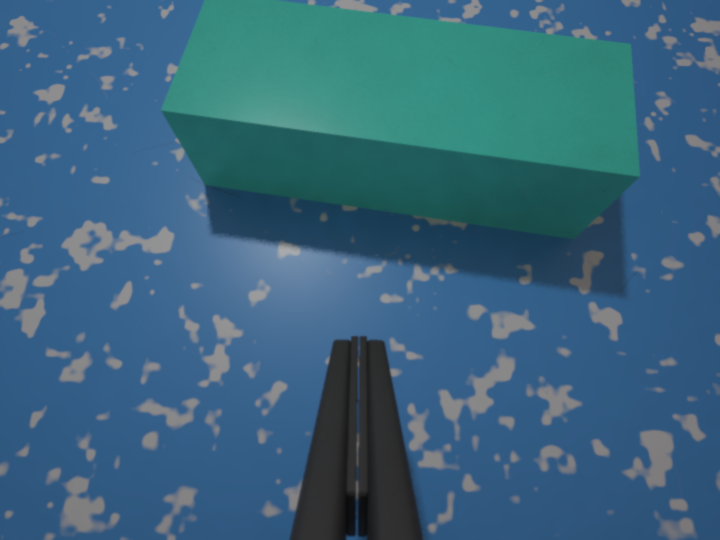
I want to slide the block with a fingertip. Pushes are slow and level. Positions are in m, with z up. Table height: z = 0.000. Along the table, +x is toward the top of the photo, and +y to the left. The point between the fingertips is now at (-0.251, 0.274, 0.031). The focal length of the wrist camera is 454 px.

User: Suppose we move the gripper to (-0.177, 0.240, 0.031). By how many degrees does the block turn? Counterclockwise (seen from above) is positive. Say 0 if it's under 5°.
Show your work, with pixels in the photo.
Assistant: The push goes from (358, 356) to (484, 86).
In the photo, it goes mostly up.
The center of mass is at (398, 120). Projected to the push's height, it's at (402, 87).
The push's line passes right of the center of mass.
Pushing up, right of the center of mass, turns it counterclockwise.
Answer: 25
